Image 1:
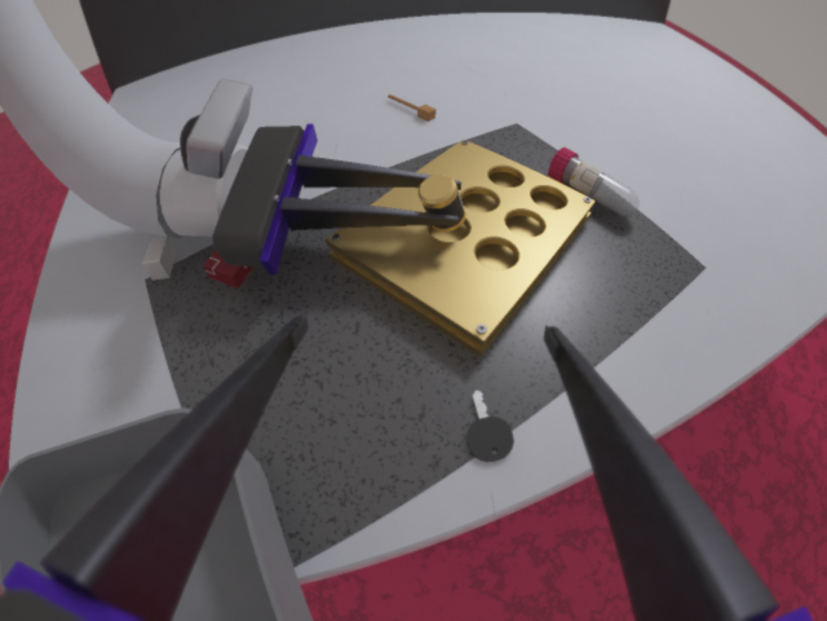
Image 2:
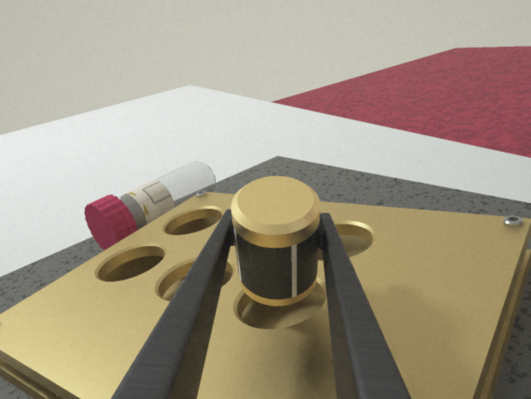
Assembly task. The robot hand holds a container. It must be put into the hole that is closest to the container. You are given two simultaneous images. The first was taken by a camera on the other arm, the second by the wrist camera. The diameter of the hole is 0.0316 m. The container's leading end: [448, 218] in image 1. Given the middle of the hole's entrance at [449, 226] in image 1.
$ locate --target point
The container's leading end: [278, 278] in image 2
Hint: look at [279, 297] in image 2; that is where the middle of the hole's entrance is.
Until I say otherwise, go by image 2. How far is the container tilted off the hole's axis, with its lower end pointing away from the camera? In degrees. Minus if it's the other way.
+18
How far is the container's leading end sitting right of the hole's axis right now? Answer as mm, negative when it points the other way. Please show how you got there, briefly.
Lower end at [278, 278], hole at [279, 297]
Gap along the axis ≈ 8.5 mm
Pushed straight in, it lands at [282, 298]
Its miss has a component of 2.9 px right
Scale that way ≈ 2.82 px/mm
Offset = 2.9 / 2.82 = 1.0 mm
So: +1.0
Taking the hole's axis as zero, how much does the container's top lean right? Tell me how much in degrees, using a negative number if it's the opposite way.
+7
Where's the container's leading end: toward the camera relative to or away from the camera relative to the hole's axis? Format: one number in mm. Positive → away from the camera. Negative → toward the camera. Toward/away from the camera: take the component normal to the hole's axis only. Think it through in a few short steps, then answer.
Image 2: lower end at [278, 278], hole at [279, 297]
Image 1: lower end at [448, 218], hole at [449, 226]
Let g be the gap along the axis, d the offset away from image 2's camera, and s the offset to the right in image 2
s ≈ 1.0 mm
In image 2 it looks 6.4 mm out along the axis: 0.83 g + 0.56 d = 6.4
In image 1 it looks -0.9 mm across the axis (right is positive): 0.99 d + 0.14 s = -0.9
Solving: g = 8.4 mm, d = -1.1 mm
So: -1.1
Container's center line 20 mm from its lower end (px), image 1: [441, 201]
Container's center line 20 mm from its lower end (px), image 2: [276, 236]
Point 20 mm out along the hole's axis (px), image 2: [268, 248]
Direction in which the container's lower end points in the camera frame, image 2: [0.04, 0.77, 0.63]
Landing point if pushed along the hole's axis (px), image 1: [447, 227]
